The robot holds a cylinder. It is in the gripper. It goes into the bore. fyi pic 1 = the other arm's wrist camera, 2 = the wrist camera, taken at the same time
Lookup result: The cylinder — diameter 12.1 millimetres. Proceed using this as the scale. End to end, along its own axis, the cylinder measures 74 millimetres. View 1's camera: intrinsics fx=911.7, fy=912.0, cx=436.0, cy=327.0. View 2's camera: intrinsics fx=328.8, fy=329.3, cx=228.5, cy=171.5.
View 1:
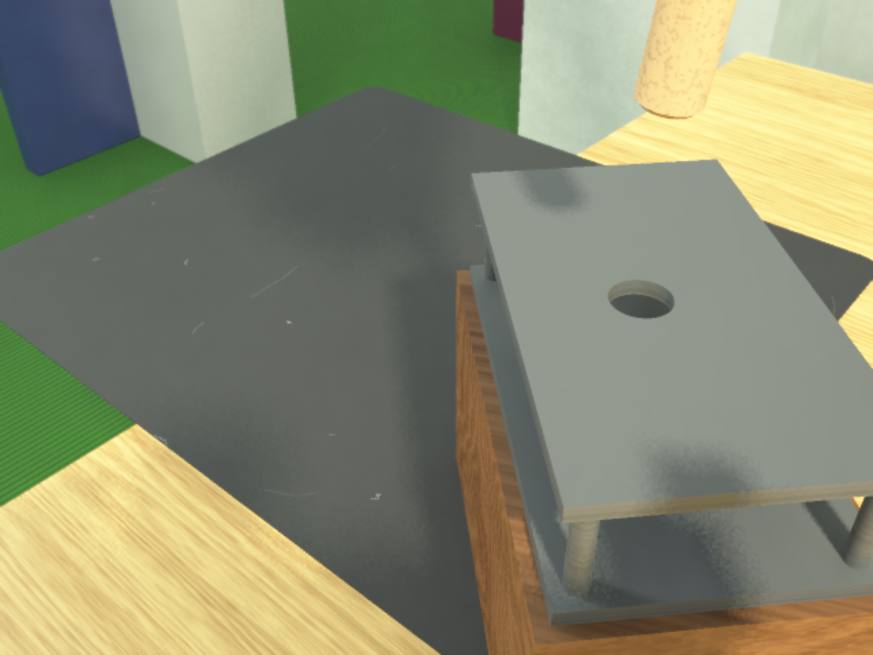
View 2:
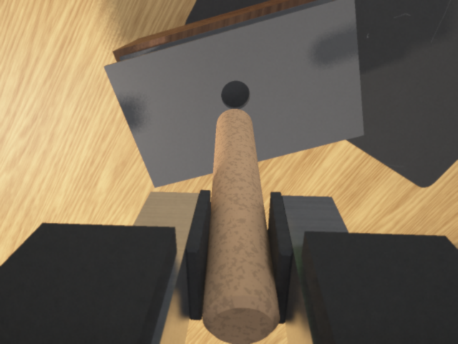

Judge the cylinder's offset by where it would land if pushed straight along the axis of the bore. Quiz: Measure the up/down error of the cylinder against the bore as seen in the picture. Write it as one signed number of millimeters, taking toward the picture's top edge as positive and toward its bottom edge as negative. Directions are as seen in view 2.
+1.0 mm

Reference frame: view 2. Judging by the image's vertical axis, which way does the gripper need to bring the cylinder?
Down

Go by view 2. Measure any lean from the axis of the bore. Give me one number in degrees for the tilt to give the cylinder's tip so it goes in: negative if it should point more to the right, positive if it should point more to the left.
+3°

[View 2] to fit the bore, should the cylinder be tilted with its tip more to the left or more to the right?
left

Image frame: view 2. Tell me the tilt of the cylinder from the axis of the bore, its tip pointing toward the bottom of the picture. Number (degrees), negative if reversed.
-6
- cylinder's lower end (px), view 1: (667, 105)
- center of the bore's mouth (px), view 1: (641, 298)
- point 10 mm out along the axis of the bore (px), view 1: (647, 257)
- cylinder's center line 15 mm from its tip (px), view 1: (690, 20)
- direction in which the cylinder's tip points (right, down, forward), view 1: [-0.08, 0.75, 0.66]
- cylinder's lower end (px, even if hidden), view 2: (234, 124)
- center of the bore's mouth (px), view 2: (235, 95)
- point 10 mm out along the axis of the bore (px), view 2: (237, 101)
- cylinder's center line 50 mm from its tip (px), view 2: (237, 223)
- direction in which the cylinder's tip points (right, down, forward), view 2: [0.00, -0.54, 0.84]
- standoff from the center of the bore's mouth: 43.1 mm
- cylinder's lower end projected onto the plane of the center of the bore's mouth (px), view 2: (228, 93)
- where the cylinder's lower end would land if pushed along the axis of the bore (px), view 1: (636, 307)
